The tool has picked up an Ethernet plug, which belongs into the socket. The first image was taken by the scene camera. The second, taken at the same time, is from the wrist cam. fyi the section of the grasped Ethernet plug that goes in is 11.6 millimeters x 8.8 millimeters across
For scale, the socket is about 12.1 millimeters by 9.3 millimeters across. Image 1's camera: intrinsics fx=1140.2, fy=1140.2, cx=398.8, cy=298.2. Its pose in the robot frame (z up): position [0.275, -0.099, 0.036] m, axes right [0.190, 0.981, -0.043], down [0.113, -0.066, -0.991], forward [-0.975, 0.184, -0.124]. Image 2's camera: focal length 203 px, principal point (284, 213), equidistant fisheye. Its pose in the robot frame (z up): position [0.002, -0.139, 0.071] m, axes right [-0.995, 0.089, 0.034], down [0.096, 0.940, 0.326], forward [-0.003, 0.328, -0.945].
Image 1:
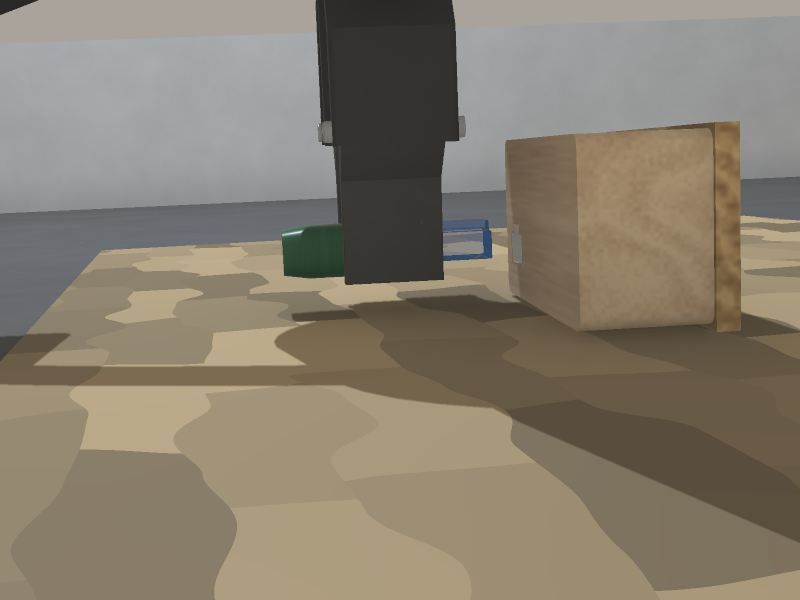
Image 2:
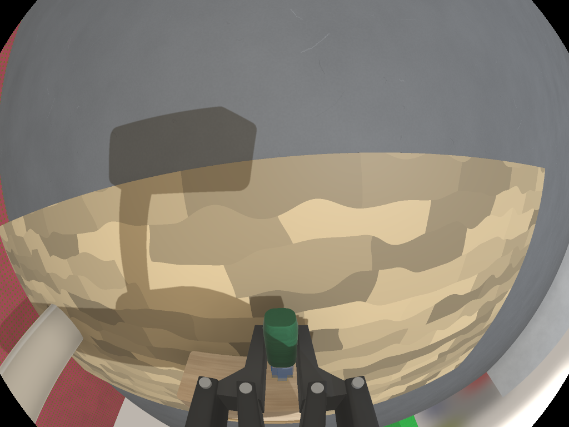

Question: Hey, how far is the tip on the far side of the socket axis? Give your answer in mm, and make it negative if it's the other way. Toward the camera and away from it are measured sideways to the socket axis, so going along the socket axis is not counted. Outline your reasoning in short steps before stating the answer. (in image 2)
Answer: Image 2: tip at (282, 370), socket at (282, 372)
Image 1: tip at (487, 242), socket at (517, 248)
Let g be the gap along the axis, d the offset away from image 2's camera, and s the offset to the right in image 2
s ≈ 0.2 mm
In image 2 it looks 1.5 mm out along the axis: 0.44 g + 0.9 d = 1.5
In image 1 it looks 7.0 mm out along the axis: 0.98 g + 0.02 d + 0.19 s = 7.0
Solving: g = 7.1 mm, d = -1.8 mm
So: -1.8

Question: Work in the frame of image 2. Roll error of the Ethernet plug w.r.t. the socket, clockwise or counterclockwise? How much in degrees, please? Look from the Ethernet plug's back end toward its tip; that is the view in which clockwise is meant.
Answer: clockwise, 1°

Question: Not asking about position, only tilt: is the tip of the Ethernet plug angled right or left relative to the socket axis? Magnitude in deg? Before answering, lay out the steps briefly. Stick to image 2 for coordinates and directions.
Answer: Tip at (282, 370)
30 mm back along its center line: (281, 342)
If it were straight, that would be at (282, 342)
The difference has a component of 1.4 px left
At about 2.19 px/mm, that's 1.4 / 2.19 = 0.6 mm
Its back end leans asin(0.6 / 30) = 1° that way, so its tip points right
So: right, 1°

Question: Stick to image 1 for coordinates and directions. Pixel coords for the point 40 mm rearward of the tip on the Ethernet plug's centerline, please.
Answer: (320, 251)

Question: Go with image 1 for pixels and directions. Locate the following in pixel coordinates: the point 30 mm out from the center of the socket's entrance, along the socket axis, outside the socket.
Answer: (392, 254)

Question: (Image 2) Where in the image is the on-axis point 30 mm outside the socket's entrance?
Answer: (282, 347)

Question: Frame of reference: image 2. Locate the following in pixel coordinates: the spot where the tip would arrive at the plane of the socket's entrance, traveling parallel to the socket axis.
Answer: (282, 375)

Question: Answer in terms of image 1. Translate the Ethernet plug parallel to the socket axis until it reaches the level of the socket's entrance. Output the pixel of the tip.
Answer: (516, 240)

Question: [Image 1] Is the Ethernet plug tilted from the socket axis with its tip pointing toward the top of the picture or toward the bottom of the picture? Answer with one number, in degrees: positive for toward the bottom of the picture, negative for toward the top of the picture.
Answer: 0

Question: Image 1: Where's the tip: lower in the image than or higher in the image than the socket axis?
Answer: higher

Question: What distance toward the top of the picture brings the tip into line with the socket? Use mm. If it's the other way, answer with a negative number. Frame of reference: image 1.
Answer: -1.8
